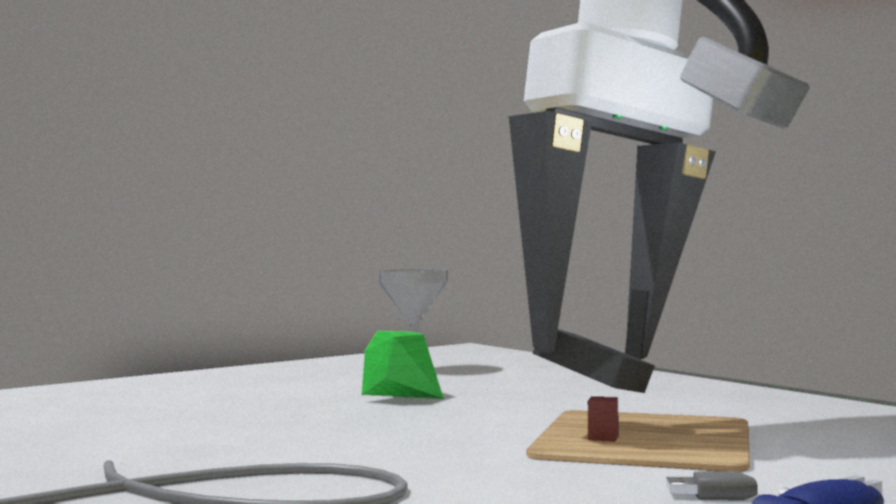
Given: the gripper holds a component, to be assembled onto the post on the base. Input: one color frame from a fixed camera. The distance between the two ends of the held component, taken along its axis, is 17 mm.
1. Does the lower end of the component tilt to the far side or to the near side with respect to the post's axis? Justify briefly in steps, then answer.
If it were straight, the component would be seen about 81° from end-on
It's seen about 86° from end-on
Its rear end leans 86 - 81 = 5° to the far side, so its lower end points to the near side
Answer: Near side

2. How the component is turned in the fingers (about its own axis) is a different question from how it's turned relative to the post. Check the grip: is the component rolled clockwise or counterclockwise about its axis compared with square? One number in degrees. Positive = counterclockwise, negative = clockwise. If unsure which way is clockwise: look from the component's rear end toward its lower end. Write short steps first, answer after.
Across its lower end, its midline runs from (549, 357) to (631, 391)
Square in the fingers, that would run from (561, 360) to (619, 388)
So it's rolled about 26° counterclockwise
Answer: 26

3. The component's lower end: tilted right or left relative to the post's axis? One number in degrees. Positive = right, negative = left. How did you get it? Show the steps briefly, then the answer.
Lower end at (589, 373)
10 mm back along its center line: (595, 356)
If it were straight, that would be at (588, 355)
The difference has a component of 6.6 px right
At about 1.84 px/mm, that's 6.6 / 1.84 = 3.6 mm
Its rear end leans asin(3.6 / 10) = 21° that way, so its lower end points left
Answer: -21

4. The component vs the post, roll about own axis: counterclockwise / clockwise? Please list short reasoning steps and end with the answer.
Across its lower end, its midline runs from (549, 357) to (631, 391)
Matched to the post, that would run from (546, 356) to (633, 391)
So it's rolled about 14° clockwise
Answer: Clockwise

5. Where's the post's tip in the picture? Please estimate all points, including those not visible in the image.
(603, 398)

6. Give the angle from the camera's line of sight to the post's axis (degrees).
80

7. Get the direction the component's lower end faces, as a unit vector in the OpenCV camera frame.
[-0.35, 0.94, 0.00]

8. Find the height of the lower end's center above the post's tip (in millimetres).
12.6

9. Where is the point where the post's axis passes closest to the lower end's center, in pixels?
(602, 375)

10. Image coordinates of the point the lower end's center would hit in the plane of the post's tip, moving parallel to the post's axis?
(589, 396)

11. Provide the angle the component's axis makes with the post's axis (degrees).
21
